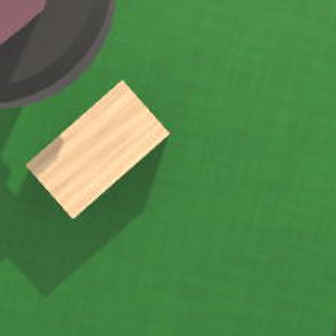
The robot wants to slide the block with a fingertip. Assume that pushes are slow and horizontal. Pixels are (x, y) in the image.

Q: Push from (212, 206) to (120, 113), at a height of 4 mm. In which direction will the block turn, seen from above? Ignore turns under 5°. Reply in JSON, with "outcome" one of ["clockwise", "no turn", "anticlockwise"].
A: {"outcome": "anticlockwise"}
